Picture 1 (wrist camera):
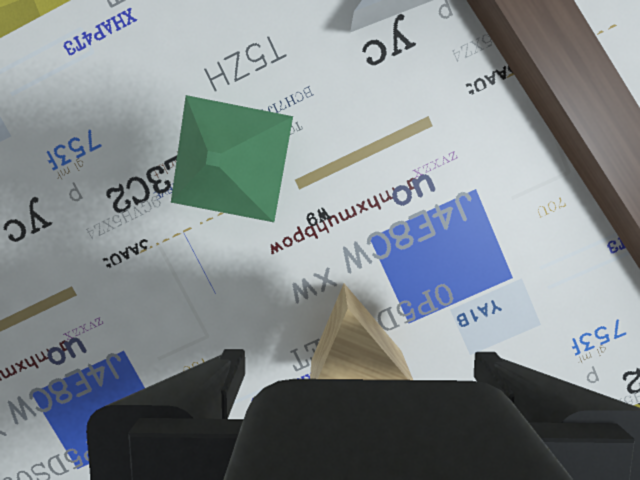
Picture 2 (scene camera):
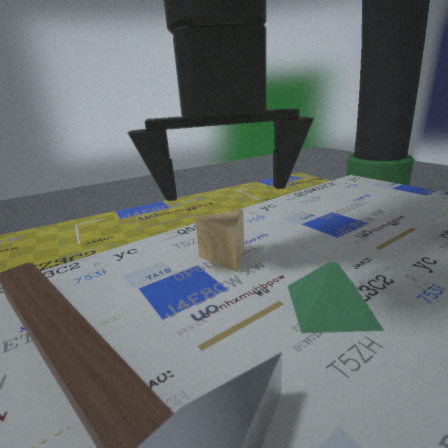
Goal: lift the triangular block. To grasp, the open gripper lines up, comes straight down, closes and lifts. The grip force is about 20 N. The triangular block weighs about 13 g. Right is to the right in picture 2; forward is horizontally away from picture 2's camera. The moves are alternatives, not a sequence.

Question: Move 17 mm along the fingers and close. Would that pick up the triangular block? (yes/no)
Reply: no

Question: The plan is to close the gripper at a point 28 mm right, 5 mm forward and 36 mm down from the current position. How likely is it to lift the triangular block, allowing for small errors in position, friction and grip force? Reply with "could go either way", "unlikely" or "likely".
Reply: unlikely

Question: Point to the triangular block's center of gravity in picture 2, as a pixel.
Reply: (225, 238)
